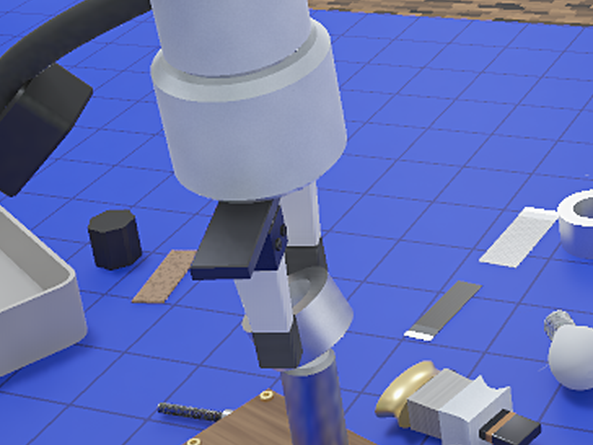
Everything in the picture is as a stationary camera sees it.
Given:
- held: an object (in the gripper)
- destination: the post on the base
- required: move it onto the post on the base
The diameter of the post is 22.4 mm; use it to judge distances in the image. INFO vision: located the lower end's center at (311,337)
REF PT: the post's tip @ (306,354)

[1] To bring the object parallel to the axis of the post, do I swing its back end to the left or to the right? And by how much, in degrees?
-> 22.6 deg right
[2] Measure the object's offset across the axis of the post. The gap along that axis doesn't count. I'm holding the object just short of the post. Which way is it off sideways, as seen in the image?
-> Right.
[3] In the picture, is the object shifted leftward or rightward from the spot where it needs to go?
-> It's shifted rightward.
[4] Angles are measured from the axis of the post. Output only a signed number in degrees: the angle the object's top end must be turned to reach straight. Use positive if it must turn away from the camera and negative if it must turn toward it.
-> -6.2
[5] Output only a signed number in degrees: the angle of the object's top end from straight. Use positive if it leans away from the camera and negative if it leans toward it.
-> 6.2
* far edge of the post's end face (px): (304,342)
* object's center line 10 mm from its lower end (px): (298,318)
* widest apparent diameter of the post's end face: 47 px
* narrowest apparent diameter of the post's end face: 25 px
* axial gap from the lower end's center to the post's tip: 7.7 mm
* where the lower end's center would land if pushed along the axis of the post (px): (314,354)
